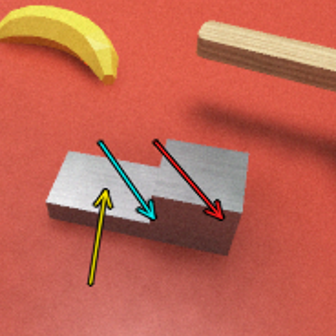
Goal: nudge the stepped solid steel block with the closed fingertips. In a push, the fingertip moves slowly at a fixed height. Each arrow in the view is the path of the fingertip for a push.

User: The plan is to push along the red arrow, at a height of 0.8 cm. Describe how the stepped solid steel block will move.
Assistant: It slides, and turns clockwise by about 30° (seen from above).
